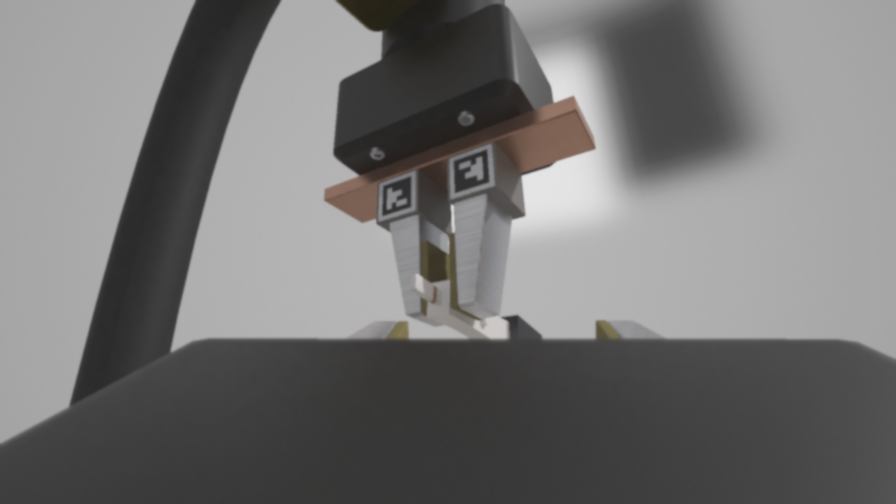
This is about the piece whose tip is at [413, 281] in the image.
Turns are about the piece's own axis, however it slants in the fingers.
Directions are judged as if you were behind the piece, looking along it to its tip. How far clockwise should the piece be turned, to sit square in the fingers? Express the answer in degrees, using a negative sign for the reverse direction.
1.7
